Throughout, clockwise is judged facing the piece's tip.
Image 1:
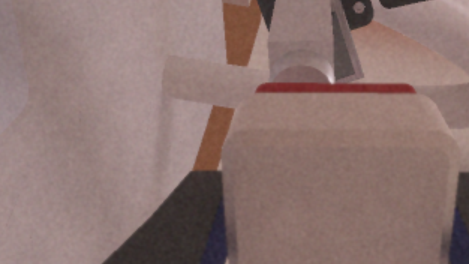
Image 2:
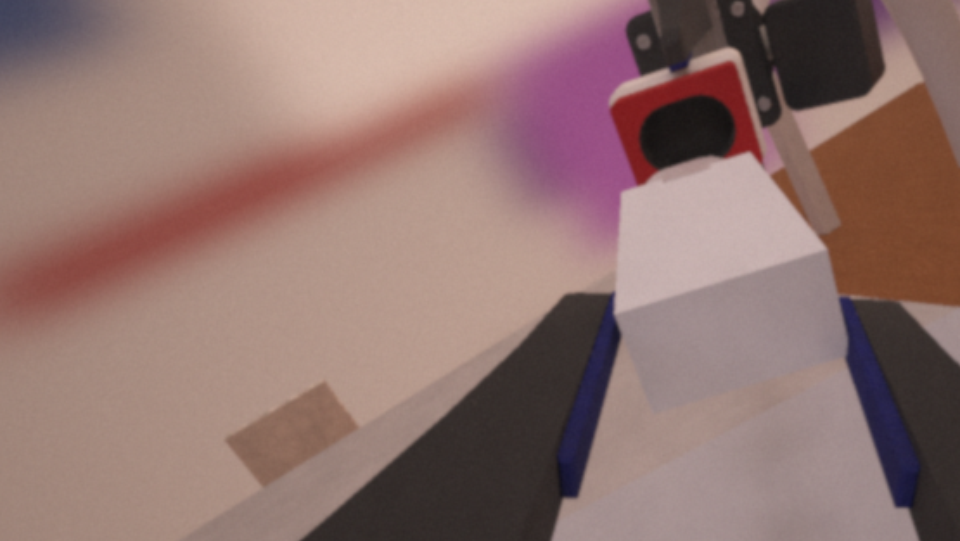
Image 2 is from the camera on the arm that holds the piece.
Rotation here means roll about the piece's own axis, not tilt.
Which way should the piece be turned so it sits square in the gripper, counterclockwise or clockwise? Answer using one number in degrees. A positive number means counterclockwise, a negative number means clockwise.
+17

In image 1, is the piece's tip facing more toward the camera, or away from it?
toward
